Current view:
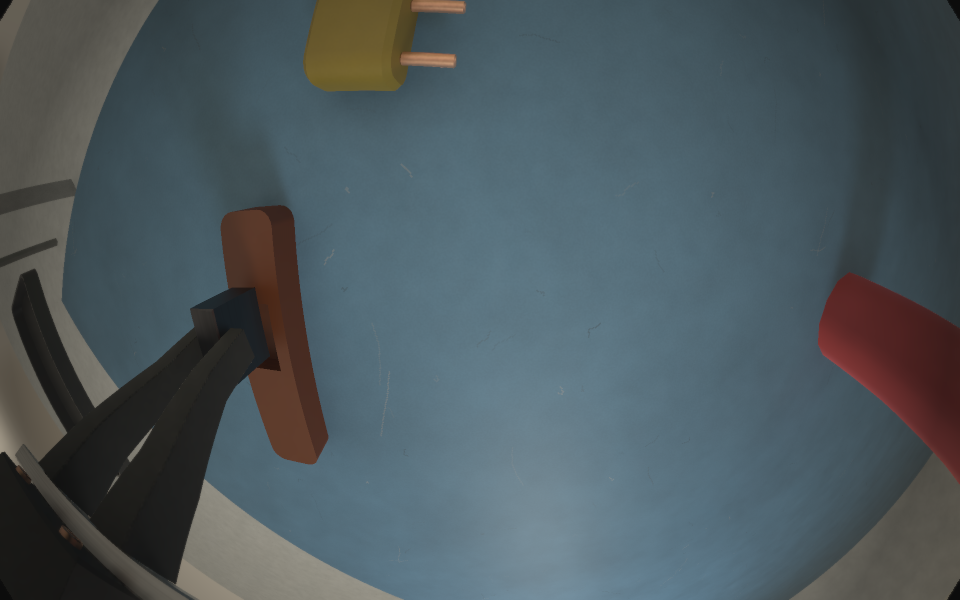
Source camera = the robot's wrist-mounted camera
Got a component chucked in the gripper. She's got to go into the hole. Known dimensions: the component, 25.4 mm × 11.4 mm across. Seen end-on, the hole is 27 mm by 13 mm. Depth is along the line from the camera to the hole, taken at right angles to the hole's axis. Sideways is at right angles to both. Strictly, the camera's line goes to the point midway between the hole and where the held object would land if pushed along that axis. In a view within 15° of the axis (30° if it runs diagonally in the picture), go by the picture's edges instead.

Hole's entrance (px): (260, 337)
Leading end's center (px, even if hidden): (251, 321)
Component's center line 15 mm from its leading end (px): (225, 339)
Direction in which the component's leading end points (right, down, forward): [0.04, -0.32, 0.95]
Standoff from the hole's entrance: 0.0041 m
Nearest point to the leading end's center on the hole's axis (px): (254, 342)
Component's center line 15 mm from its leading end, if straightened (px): (226, 339)
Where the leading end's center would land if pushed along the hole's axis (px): (257, 317)

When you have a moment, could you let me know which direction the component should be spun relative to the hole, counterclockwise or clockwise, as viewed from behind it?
Clockwise

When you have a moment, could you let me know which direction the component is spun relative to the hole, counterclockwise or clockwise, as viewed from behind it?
Counterclockwise

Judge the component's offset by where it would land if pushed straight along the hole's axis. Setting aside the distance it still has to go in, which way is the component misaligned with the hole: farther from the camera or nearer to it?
Nearer

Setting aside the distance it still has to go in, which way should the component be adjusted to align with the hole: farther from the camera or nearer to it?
Farther

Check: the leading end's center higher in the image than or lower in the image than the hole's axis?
Higher

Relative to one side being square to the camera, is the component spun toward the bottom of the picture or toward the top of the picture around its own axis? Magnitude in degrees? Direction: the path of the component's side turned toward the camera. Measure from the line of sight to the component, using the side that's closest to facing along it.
25.1° down

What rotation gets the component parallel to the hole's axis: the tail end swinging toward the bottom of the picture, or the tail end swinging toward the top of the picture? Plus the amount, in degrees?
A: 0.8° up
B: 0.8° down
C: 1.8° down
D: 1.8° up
C
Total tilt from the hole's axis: 2.0°
